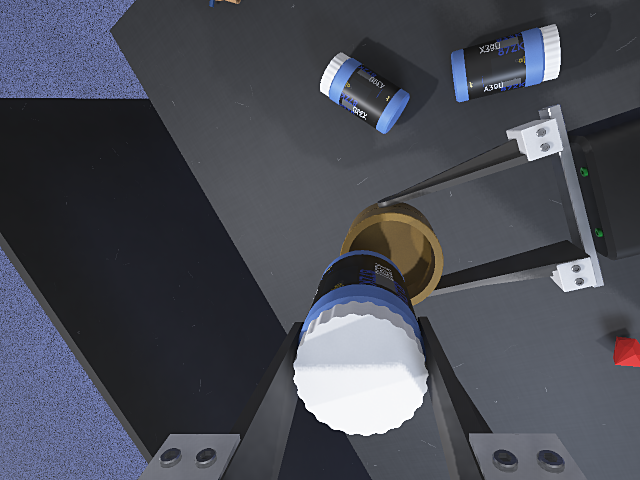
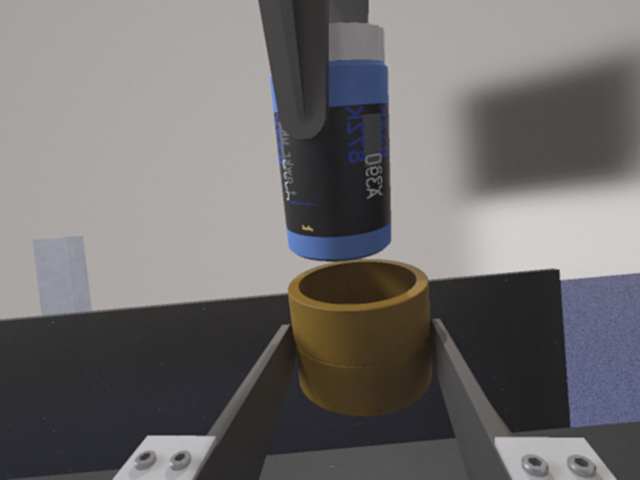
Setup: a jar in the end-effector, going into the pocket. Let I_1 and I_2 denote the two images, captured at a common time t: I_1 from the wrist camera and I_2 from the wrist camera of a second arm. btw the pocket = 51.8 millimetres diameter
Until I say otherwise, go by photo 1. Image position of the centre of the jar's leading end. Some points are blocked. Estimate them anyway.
(362, 290)
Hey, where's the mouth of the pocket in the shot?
(390, 263)
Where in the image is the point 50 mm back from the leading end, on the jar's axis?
(361, 327)
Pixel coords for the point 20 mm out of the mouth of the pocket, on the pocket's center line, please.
(390, 274)
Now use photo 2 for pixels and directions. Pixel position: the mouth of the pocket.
(356, 279)
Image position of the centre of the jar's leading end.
(339, 244)
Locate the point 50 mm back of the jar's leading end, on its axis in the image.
(332, 138)
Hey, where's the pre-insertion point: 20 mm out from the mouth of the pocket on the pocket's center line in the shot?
(352, 236)
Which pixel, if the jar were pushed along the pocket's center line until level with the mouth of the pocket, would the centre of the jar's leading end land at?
(341, 266)
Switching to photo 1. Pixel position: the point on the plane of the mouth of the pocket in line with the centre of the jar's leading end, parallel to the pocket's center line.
(363, 283)
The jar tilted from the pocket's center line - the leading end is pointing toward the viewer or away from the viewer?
Away
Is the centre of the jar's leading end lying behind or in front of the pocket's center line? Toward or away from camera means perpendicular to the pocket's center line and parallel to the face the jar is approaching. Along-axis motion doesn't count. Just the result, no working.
Behind
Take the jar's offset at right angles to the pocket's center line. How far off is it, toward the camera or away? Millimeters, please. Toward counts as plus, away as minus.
-14.8 mm
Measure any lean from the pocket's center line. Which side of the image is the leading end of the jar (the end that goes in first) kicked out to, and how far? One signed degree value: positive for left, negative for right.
3°
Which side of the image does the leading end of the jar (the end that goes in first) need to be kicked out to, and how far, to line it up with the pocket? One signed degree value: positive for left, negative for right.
-3°
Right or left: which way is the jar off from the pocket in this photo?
It's off to the left.
